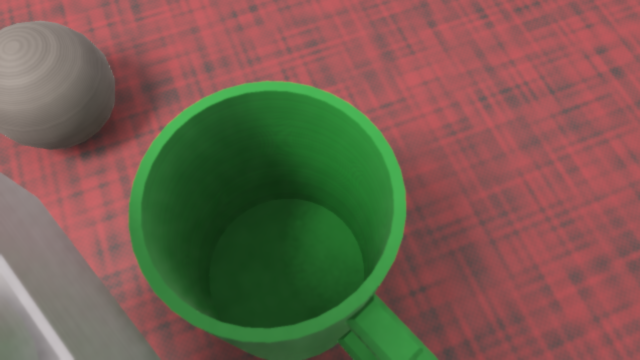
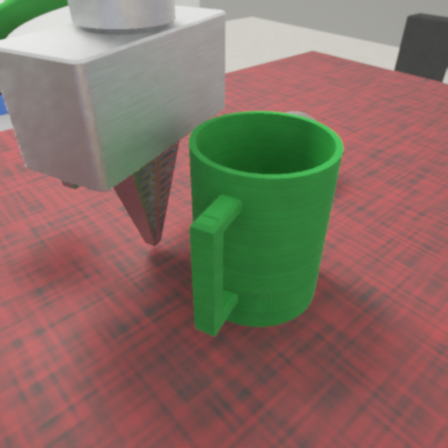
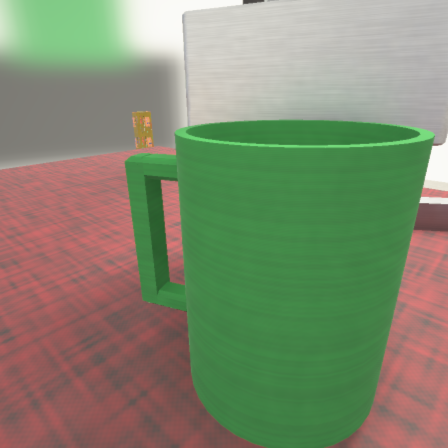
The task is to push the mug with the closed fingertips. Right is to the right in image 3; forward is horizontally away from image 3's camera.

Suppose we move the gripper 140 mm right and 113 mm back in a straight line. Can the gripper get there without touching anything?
No.
